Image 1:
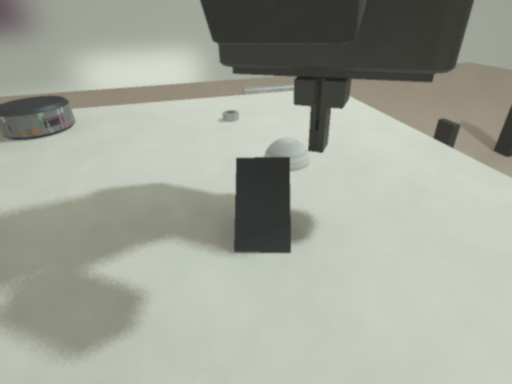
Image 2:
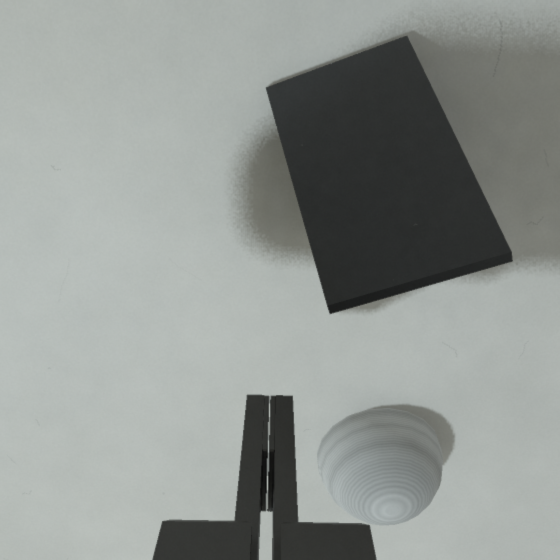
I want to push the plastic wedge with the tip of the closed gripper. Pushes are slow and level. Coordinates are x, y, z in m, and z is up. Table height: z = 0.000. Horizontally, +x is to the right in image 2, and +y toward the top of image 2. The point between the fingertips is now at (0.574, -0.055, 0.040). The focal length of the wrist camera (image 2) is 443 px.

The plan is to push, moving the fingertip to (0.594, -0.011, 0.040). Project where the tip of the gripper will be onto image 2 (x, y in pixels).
(371, 250)

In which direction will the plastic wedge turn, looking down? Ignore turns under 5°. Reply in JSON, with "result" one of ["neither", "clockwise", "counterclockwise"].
{"result": "clockwise"}
